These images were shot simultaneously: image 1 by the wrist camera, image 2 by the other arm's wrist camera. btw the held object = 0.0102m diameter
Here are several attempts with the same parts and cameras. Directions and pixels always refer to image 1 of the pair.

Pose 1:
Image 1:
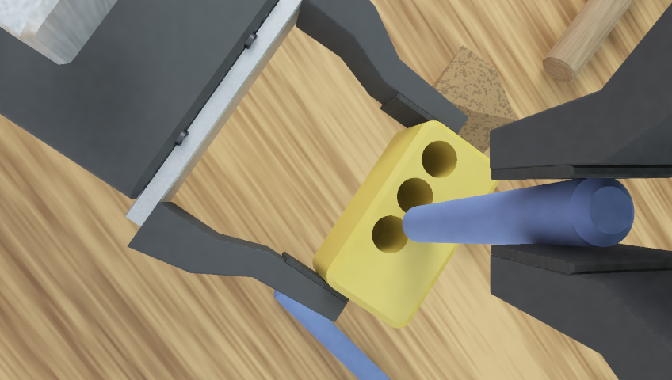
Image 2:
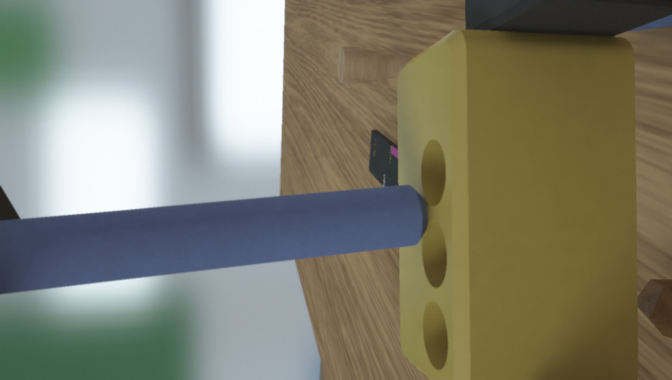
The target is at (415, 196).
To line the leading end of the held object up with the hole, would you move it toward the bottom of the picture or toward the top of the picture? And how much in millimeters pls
Up, 7.7 mm
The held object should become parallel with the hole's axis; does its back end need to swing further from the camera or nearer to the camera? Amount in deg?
Further, 1°
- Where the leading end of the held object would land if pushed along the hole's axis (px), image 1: (417, 224)
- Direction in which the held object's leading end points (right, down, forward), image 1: [-0.18, 0.08, 0.98]

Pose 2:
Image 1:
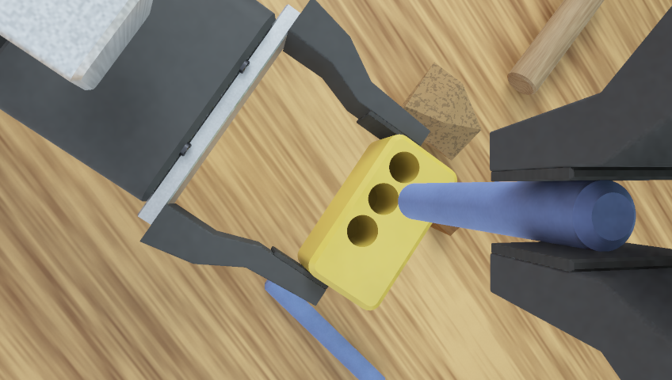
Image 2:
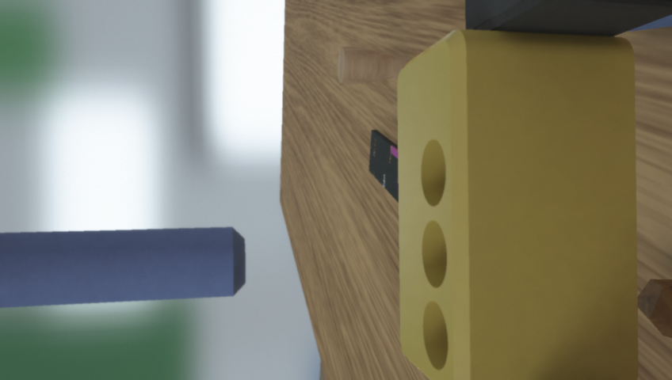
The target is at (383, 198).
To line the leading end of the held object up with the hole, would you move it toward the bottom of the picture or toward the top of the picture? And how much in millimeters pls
0.0 mm
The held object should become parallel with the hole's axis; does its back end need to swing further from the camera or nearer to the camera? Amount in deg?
0°
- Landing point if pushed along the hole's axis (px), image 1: (383, 198)
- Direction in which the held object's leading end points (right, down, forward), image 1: [-0.20, -0.01, 0.98]

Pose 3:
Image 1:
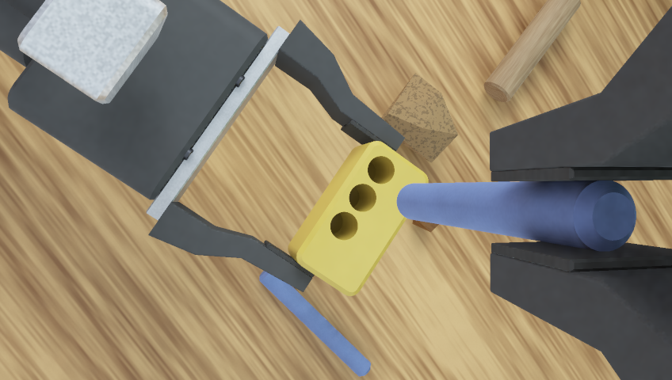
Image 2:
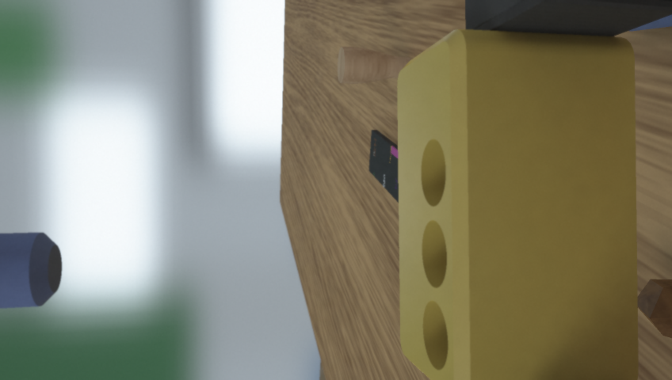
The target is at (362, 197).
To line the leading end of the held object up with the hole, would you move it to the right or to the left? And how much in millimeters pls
0.0 mm
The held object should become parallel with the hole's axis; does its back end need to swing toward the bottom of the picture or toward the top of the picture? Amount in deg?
0°
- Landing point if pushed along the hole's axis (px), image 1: (362, 197)
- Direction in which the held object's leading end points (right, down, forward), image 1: [-0.21, -0.01, 0.98]
